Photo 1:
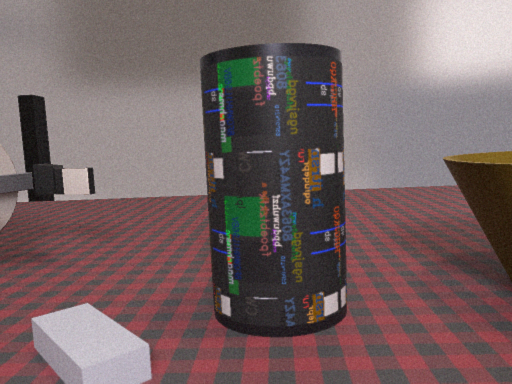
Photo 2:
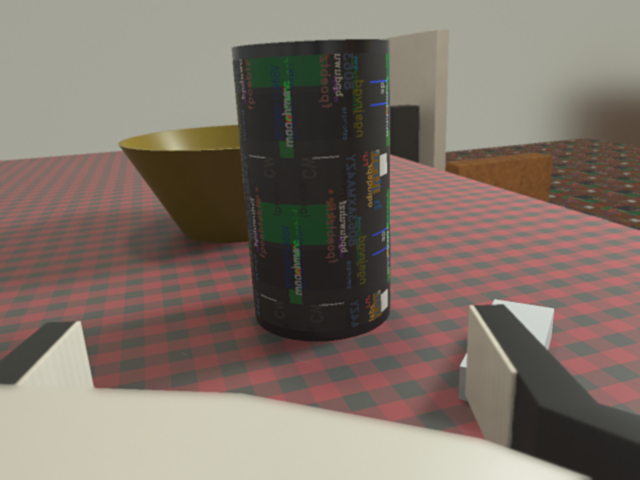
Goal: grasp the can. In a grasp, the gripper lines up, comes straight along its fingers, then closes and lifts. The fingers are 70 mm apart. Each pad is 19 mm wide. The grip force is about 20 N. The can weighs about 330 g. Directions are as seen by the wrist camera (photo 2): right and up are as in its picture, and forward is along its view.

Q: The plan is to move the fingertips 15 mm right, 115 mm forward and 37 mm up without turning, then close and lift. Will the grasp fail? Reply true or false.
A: true

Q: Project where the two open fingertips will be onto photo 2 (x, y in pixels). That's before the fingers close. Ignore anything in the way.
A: (249, 205) and (424, 197)

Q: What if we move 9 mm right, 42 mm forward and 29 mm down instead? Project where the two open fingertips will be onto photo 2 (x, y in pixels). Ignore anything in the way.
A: (193, 438) and (457, 428)
